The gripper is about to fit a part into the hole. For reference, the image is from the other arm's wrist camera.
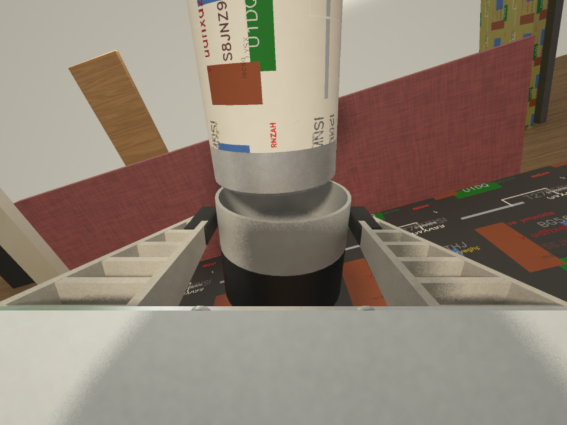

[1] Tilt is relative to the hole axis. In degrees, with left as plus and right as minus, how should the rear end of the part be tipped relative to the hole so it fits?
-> -3°

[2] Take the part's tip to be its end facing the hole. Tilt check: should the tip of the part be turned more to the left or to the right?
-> left

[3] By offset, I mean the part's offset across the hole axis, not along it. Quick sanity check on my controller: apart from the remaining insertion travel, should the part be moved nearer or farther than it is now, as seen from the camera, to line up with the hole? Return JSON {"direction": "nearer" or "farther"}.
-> {"direction": "nearer"}

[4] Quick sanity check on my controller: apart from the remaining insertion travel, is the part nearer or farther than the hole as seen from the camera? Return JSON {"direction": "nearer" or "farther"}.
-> {"direction": "farther"}
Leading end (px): (275, 175)
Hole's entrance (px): (283, 192)
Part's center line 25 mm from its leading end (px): (272, 123)
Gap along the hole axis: 8 mm
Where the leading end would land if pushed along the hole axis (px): (275, 190)
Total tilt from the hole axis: 3 degrees
